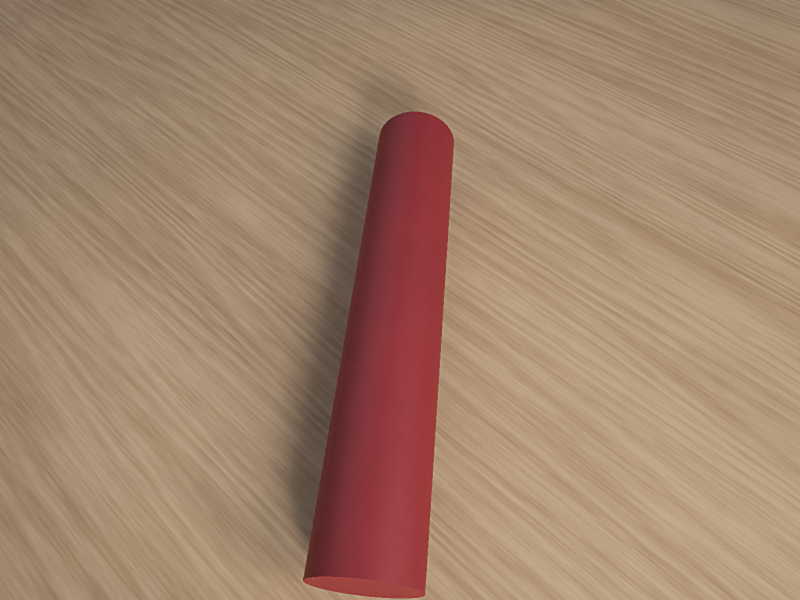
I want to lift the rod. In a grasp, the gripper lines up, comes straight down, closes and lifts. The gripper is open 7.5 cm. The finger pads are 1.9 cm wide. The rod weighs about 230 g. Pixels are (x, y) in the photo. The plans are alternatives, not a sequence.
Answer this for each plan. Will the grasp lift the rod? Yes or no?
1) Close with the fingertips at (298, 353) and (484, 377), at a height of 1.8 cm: Yes
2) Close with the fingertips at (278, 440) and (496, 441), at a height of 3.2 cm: No
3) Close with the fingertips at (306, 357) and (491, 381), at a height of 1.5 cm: Yes
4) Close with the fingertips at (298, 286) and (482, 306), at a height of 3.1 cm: No
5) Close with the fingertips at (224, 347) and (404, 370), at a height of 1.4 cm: No
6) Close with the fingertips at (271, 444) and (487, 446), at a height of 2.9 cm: No
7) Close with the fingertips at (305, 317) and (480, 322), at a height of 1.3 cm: Yes
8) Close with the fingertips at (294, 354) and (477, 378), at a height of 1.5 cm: Yes
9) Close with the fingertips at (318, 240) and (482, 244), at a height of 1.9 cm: Yes
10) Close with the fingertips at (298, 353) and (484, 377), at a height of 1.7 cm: Yes
